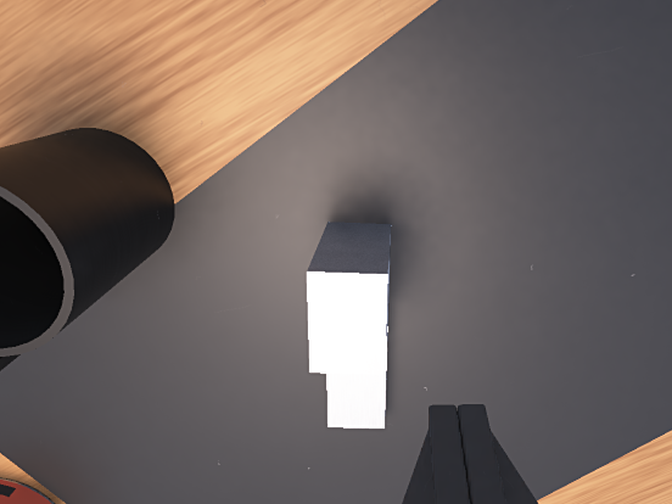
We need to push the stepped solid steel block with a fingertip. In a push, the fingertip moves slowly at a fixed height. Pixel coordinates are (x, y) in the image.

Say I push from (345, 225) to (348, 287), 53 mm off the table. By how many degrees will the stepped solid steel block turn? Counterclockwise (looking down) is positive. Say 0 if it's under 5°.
0
